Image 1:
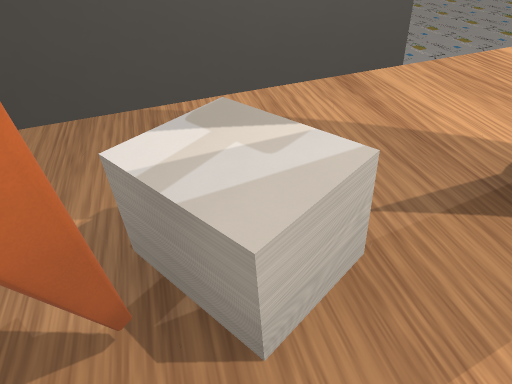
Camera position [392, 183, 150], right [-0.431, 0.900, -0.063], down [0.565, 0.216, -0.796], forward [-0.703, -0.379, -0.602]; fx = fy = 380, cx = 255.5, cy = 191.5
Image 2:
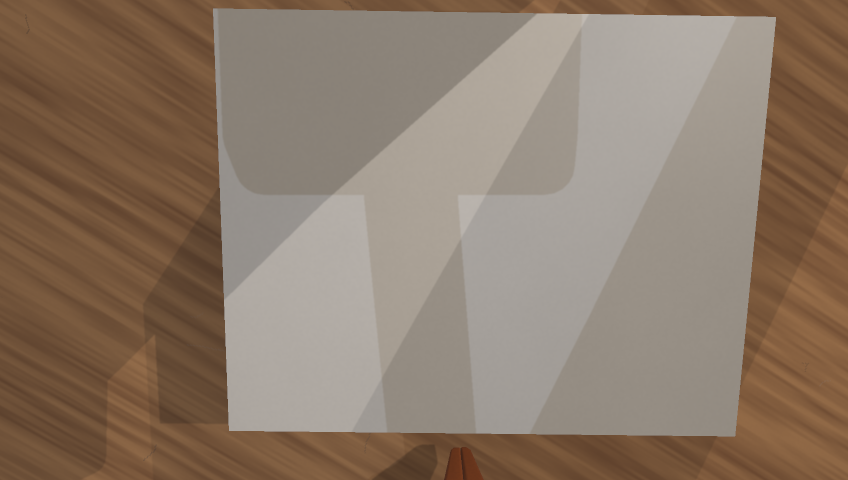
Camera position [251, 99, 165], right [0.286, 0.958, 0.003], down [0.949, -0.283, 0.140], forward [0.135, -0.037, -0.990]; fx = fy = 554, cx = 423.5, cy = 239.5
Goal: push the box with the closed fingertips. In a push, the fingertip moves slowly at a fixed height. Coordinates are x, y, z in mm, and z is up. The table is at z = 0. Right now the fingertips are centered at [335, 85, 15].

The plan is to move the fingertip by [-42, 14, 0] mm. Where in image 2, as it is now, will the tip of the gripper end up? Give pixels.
[467, 304]

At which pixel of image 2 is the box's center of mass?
[473, 217]

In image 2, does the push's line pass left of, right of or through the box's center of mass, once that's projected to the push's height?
Through it

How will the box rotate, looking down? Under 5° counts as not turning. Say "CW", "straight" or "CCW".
straight

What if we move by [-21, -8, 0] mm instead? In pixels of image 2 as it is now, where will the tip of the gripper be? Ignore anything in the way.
[412, 395]
